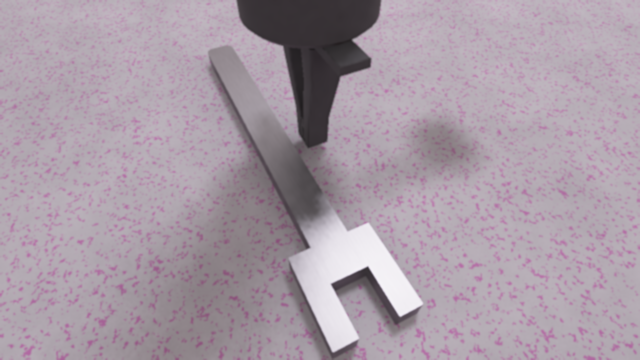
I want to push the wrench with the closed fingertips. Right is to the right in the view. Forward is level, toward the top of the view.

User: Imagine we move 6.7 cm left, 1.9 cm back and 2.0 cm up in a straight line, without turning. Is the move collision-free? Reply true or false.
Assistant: false
